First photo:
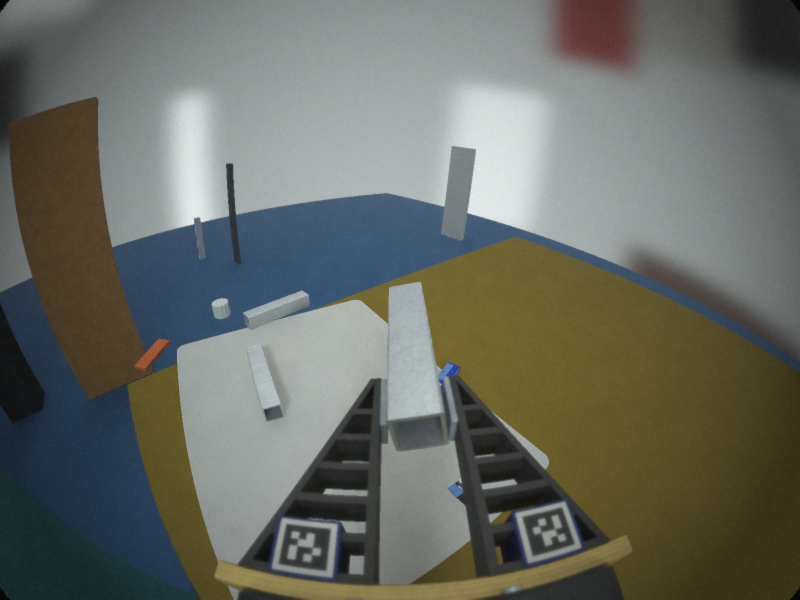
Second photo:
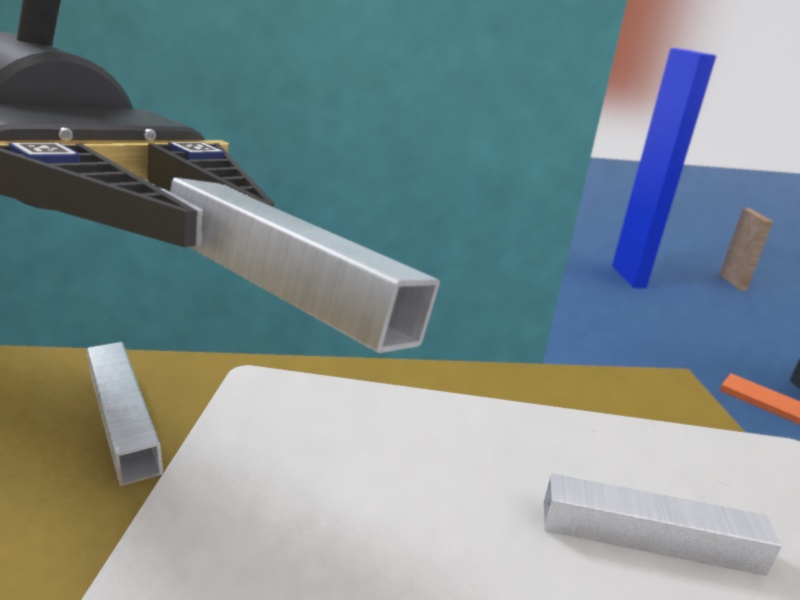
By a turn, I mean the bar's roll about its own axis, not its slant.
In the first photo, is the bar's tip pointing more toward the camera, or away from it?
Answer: Away

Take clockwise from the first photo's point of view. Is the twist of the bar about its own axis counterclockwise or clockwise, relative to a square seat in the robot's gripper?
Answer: Counterclockwise

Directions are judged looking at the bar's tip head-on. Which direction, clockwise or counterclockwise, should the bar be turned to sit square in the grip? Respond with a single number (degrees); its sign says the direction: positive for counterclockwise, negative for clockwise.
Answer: 10

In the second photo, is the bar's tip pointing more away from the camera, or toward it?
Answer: Toward

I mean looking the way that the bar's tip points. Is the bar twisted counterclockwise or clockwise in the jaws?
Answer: Counterclockwise
